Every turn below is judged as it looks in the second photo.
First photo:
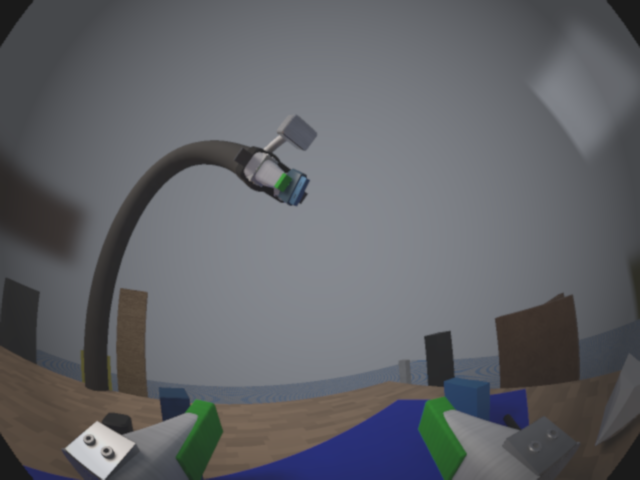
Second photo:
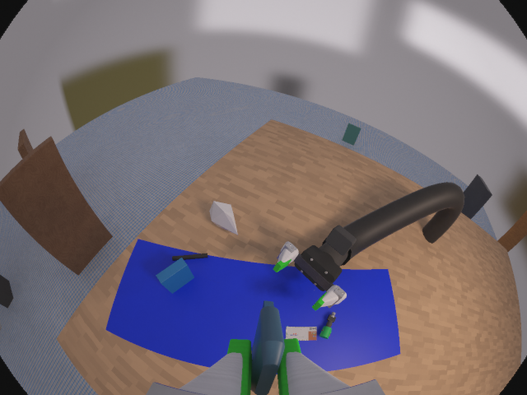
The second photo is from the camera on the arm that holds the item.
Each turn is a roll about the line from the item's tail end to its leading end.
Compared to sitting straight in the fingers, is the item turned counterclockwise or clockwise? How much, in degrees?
clockwise, 10°
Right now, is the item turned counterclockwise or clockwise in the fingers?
clockwise
